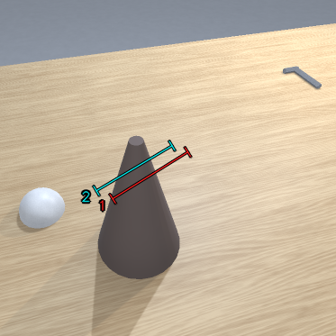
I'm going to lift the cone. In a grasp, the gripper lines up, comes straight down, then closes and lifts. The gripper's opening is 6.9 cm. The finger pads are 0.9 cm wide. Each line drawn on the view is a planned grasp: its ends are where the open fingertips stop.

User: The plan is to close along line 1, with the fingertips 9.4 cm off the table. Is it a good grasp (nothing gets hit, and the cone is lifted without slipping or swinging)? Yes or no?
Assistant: No
